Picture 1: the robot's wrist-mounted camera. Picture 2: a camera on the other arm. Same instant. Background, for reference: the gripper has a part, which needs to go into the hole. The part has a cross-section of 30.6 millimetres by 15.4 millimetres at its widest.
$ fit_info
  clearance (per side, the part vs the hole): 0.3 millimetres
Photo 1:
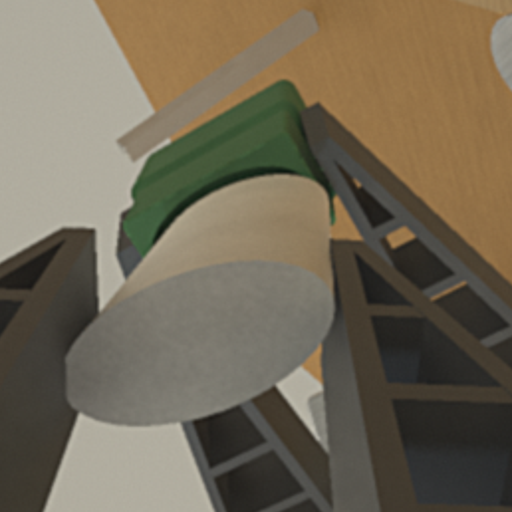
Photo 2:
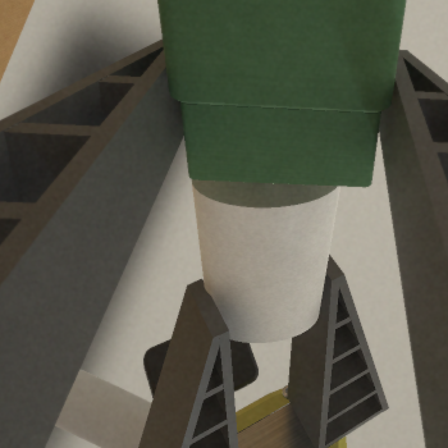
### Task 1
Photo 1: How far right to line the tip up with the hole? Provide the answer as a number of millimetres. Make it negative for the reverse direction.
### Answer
-3
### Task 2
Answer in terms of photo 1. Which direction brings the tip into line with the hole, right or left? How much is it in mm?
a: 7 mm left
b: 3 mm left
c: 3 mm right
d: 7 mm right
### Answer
b
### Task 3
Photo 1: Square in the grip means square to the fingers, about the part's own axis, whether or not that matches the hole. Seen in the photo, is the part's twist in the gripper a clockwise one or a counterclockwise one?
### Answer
It's a counterclockwise twist.
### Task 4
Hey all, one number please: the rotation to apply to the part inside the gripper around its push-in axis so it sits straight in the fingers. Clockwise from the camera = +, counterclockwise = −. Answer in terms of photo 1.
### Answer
25°
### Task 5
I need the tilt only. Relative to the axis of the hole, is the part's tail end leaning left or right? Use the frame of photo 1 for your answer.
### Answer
Left
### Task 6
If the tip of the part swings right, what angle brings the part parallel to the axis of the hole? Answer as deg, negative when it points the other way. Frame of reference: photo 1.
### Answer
-3
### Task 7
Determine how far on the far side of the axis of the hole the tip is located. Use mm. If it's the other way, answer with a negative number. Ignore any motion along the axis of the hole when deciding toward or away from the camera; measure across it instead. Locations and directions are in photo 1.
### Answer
-2
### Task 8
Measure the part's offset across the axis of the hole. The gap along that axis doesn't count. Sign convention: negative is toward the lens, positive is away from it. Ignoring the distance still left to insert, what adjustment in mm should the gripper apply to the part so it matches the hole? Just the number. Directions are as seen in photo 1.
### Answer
2
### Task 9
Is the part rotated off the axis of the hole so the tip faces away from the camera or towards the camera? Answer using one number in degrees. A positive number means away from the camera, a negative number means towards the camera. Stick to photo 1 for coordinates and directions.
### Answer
8
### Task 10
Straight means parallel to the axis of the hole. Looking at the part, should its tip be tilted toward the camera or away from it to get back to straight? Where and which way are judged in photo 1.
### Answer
toward
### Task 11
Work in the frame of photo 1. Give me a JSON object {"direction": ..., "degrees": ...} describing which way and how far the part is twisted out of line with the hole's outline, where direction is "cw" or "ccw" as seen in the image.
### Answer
{"direction": "cw", "degrees": 7}
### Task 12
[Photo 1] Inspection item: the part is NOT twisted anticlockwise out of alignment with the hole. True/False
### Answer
True
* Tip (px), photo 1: (243, 228)
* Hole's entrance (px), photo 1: (229, 223)
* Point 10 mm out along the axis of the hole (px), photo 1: (225, 243)
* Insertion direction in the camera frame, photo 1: [0.00, -0.44, 0.90]
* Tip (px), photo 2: (268, 176)
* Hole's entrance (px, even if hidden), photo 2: (284, 151)
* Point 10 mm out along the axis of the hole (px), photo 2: (283, 187)
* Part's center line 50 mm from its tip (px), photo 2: (265, 294)
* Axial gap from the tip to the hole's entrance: 7 mm
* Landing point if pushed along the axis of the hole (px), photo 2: (268, 151)
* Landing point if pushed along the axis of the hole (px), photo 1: (245, 216)
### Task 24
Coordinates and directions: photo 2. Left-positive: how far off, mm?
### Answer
3 mm
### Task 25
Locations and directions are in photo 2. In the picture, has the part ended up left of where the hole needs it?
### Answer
Yes
